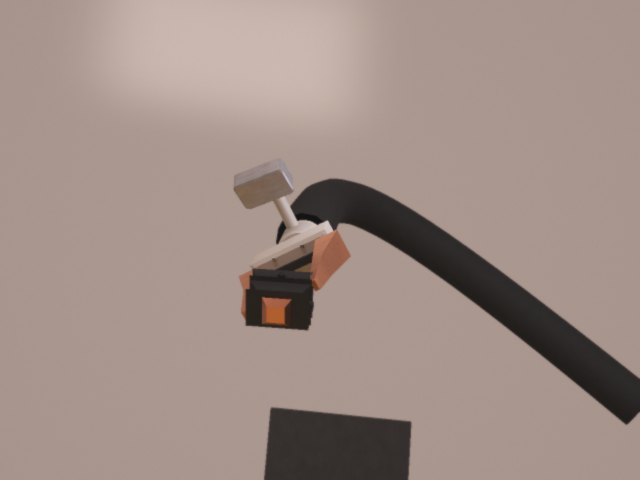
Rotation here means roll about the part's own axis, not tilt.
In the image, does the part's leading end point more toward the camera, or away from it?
toward
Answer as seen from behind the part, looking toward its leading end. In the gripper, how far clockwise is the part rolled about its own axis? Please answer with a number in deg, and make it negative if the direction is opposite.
-30
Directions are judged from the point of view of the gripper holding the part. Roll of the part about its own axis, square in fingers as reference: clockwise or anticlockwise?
anticlockwise
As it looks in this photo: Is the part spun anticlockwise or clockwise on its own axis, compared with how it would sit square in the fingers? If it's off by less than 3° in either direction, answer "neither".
clockwise
